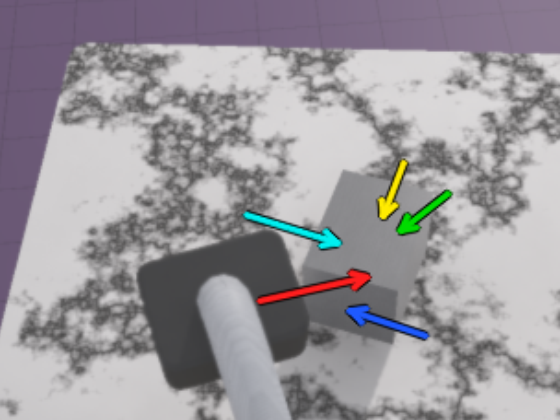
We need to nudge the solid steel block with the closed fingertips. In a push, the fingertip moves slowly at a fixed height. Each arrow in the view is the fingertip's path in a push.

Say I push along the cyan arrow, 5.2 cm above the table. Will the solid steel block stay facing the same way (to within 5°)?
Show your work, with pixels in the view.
The push goes from [246, 215] to [337, 243].
In the view, it goes mostly right.
The center of mass is at [367, 256]. Projected to the push's height, it's at [369, 232].
The push's line passes below the center of mass.
Pushing right, below the center of mass, turns it counterclockwise.
Answer: No
